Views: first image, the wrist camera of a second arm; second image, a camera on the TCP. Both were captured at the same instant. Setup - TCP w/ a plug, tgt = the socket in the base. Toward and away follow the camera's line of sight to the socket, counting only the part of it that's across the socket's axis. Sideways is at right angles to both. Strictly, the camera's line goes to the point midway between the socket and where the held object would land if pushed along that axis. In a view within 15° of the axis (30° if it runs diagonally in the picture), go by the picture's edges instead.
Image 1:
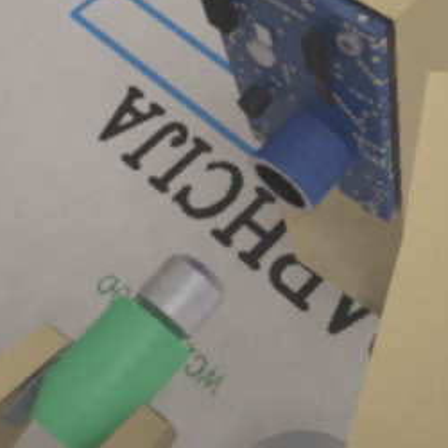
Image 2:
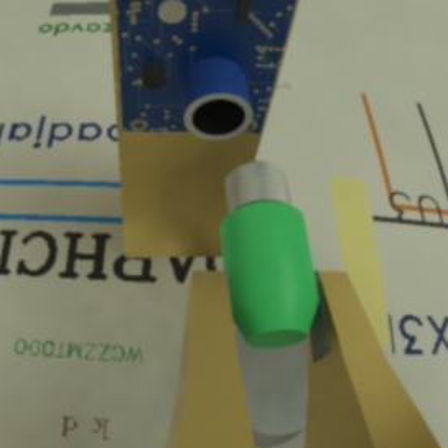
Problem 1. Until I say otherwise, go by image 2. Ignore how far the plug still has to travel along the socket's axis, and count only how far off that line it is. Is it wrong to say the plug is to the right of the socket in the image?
No
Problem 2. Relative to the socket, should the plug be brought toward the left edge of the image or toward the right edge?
It should be brought toward the left edge.
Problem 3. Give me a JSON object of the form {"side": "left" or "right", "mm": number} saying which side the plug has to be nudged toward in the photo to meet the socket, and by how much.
{"side": "left", "mm": 6.7}
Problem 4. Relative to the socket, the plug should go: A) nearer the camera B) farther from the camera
B
